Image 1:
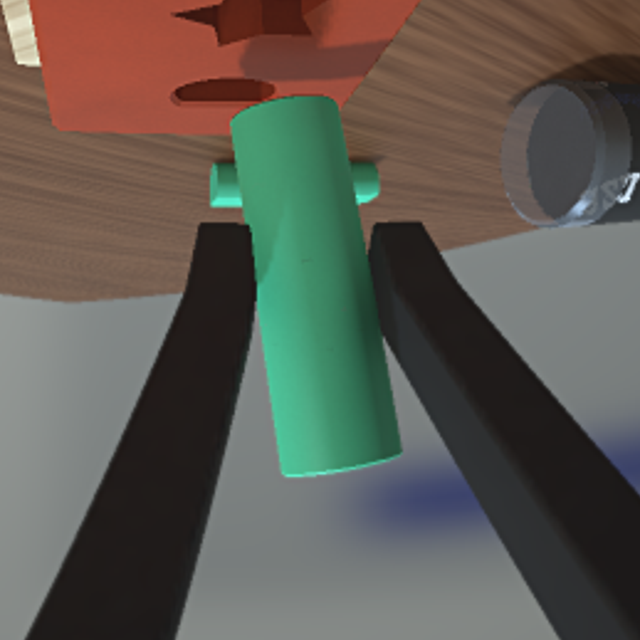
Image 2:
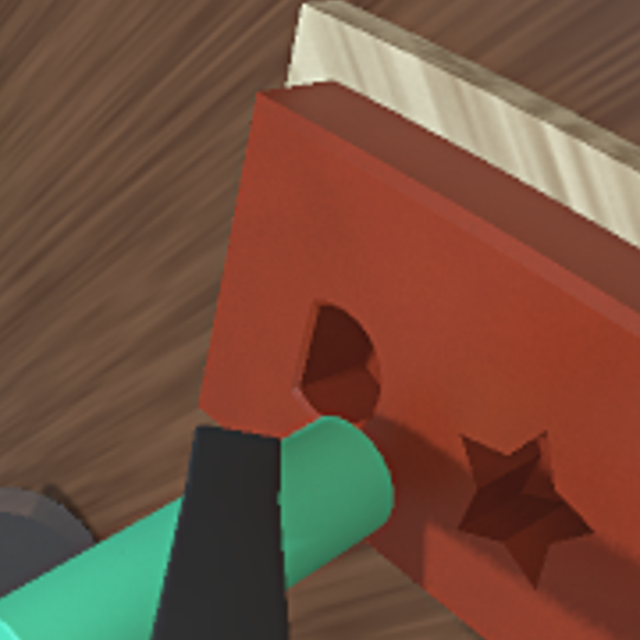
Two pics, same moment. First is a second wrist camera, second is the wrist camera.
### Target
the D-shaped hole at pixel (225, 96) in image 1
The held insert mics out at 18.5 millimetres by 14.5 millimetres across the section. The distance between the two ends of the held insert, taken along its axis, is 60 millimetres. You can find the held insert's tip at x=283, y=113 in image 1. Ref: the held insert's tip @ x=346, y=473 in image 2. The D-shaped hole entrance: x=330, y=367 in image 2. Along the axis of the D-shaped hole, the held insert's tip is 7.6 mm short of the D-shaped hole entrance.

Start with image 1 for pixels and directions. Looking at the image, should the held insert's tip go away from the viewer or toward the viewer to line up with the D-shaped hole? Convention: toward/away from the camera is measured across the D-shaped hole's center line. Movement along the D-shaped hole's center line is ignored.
away

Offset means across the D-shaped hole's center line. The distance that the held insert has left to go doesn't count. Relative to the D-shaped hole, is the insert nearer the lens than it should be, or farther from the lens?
Nearer

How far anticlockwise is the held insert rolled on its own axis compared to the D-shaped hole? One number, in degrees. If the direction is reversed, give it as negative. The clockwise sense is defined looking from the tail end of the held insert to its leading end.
3.1

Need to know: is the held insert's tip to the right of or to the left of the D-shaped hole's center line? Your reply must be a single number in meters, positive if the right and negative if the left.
0.010

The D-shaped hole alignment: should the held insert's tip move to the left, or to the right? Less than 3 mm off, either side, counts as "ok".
left
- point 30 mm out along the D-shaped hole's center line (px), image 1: x=229, y=255
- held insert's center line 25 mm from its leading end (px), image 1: x=308, y=256
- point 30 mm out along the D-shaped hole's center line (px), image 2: x=179, y=426
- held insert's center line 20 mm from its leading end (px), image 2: x=247, y=534
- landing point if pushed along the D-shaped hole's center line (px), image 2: x=380, y=456
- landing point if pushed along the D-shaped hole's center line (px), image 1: x=281, y=72

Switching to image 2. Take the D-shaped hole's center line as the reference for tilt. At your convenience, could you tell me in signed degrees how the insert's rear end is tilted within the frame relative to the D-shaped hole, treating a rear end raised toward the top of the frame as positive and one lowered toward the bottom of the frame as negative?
-5.2°

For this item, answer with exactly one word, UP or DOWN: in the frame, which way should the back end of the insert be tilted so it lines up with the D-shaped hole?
UP
